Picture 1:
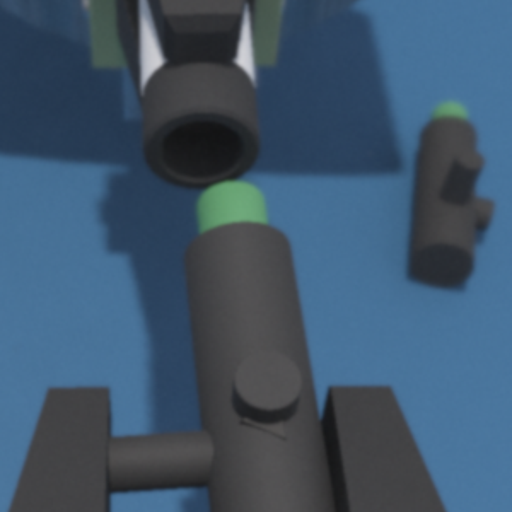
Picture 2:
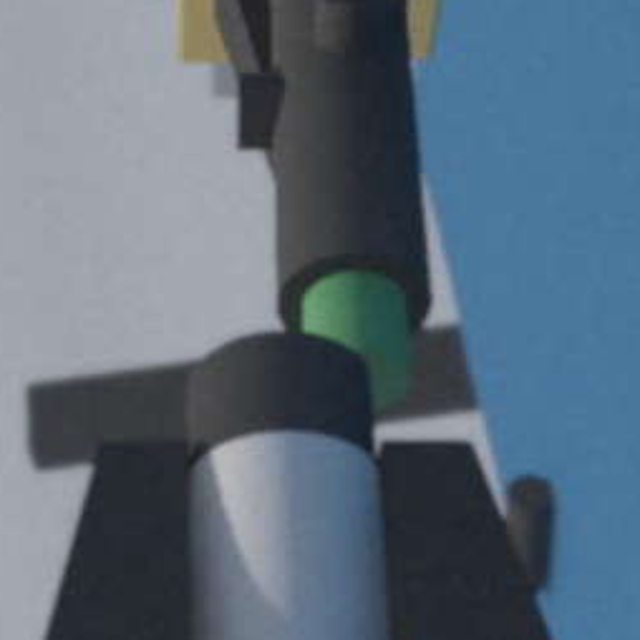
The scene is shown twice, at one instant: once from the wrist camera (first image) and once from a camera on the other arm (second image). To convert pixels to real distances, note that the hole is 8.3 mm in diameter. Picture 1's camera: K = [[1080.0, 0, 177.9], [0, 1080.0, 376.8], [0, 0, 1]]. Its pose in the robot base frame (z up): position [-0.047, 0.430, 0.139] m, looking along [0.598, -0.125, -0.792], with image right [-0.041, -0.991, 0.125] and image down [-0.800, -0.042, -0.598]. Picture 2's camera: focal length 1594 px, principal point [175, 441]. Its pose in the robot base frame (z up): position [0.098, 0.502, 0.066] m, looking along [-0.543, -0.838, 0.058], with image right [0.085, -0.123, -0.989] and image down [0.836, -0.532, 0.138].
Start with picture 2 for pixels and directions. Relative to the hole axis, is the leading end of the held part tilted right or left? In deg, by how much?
Left, 1°

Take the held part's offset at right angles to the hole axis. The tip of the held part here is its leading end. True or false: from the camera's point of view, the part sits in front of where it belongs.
False

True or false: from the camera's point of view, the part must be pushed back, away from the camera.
False

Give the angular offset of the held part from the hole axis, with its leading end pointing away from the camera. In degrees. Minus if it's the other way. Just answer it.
-3

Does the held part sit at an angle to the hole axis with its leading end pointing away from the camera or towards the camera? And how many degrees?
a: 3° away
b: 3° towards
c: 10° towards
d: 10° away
b

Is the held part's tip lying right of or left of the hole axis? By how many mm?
Right, 5.3 mm

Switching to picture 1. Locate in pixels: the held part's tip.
[230, 202]

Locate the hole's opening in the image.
[201, 152]

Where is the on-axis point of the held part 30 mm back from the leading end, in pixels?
[264, 456]

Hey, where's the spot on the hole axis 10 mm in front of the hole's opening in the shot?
[206, 228]

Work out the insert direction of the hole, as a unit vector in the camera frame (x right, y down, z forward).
[-0.03, -0.85, 0.53]

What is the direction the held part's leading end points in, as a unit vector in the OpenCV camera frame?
[-0.08, -0.86, 0.50]

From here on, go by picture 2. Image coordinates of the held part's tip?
[358, 382]

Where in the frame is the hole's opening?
[279, 379]

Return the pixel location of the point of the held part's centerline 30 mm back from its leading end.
[342, 84]

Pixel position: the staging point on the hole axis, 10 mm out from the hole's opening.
[274, 262]

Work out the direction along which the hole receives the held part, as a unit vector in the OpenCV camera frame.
[0.00, 0.84, -0.54]

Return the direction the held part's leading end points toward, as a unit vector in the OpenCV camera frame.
[-0.03, 0.82, -0.58]

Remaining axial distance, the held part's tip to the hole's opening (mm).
1.9 mm

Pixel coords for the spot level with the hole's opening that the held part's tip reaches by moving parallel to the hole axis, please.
[359, 405]

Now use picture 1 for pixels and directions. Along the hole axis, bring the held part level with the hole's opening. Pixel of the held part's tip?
[229, 189]

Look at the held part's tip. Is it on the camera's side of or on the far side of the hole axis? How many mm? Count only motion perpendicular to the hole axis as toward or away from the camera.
Far side, 5.9 mm
